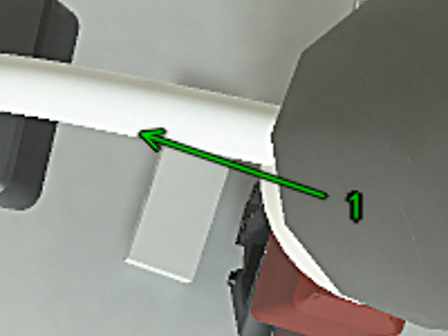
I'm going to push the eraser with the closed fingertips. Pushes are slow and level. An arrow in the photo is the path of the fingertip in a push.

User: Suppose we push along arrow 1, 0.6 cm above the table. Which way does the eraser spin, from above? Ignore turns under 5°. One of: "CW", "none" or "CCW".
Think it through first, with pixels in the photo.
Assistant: The push goes from [324, 196] to [142, 134].
In the photo, it goes mostly left.
The center of mass is at [183, 191].
The push's line passes above the center of mass.
Pushing left, above the center of mass, turns it counterclockwise.
Answer: CCW
